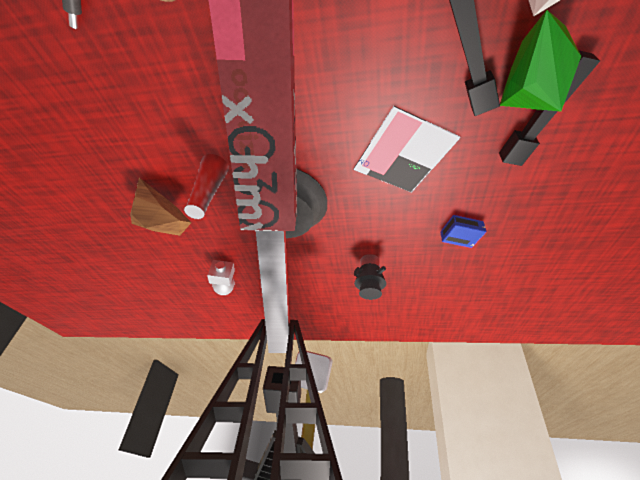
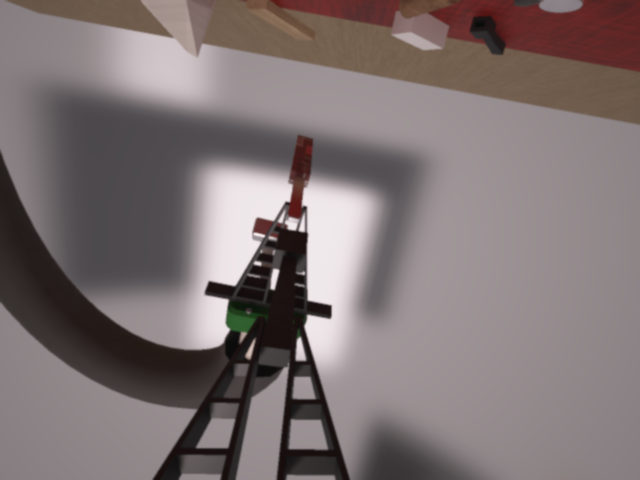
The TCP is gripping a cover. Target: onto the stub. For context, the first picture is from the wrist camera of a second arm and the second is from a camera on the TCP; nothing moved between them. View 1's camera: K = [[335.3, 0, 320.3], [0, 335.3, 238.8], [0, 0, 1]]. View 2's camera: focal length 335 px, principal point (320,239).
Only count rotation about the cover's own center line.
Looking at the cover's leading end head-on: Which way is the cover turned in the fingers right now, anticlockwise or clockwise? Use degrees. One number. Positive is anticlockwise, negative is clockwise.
9
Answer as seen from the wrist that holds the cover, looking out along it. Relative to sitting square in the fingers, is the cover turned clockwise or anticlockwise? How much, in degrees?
Clockwise, 9°
